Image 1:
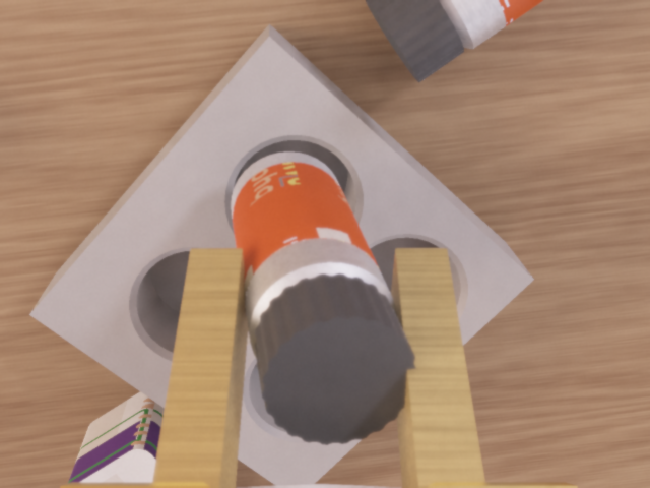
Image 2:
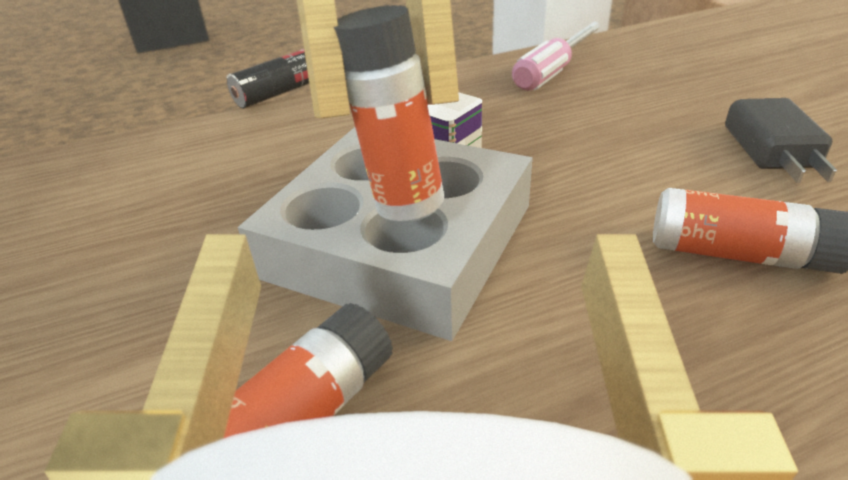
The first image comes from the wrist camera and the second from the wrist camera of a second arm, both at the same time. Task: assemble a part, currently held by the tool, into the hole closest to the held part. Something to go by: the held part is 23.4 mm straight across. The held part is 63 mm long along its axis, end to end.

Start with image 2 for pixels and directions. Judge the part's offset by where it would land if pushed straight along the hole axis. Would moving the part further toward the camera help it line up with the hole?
No

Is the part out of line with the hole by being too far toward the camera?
Yes

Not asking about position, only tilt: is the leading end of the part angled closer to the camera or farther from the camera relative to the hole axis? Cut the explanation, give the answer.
Closer

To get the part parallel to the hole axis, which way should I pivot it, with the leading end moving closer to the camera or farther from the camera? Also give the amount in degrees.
Farther, 4.2°

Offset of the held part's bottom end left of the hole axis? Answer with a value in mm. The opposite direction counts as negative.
-3.0

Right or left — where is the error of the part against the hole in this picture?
Right

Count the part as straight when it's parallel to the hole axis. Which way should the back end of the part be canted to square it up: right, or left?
It should be canted right.
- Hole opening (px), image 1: (294, 203)
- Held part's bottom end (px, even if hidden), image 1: (285, 200)
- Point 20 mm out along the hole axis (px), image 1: (297, 234)
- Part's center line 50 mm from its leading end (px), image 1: (324, 330)
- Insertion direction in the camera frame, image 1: [-0.06, -0.38, 0.92]
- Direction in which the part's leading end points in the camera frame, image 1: [-0.16, -0.46, 0.87]
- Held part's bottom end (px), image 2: (411, 206)
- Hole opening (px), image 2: (404, 225)
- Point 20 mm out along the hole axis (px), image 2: (400, 177)
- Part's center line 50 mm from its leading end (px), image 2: (379, 63)
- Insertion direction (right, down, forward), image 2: [0.05, 0.79, 0.61]
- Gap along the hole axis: 10.1 mm
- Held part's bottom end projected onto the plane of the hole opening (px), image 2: (412, 230)
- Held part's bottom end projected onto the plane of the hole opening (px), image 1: (284, 186)

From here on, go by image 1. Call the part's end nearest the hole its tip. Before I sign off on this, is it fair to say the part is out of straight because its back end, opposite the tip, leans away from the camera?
Yes
